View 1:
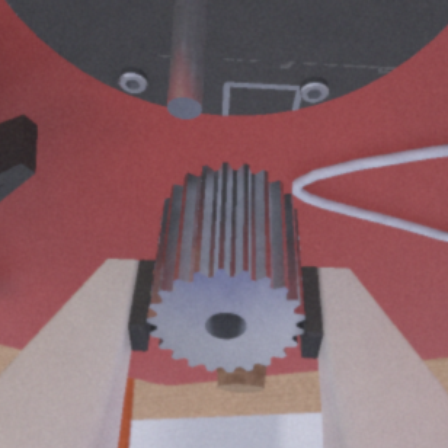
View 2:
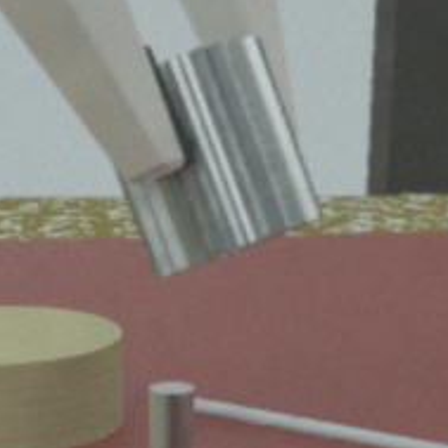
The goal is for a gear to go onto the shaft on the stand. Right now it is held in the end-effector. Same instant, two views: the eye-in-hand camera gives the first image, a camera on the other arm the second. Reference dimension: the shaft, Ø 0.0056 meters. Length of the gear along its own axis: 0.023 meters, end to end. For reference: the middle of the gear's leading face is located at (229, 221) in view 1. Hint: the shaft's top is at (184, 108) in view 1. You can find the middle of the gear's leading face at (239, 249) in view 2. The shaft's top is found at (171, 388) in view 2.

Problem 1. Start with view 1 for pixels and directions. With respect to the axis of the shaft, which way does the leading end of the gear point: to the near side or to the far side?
Far side
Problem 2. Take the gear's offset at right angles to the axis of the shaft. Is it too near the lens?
No
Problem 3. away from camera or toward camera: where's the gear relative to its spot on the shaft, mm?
away from camera, 4.9 mm
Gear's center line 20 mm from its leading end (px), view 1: (226, 312)
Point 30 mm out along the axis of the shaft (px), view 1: (173, 284)
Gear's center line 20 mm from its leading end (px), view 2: (182, 94)
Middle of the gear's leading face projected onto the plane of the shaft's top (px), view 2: (237, 378)
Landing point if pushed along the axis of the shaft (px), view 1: (233, 130)
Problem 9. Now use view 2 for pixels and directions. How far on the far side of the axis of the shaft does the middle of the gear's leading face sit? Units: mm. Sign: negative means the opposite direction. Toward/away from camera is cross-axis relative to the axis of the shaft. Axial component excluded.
4.7
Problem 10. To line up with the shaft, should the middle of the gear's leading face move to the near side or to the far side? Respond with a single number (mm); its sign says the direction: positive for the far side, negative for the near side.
-4.7
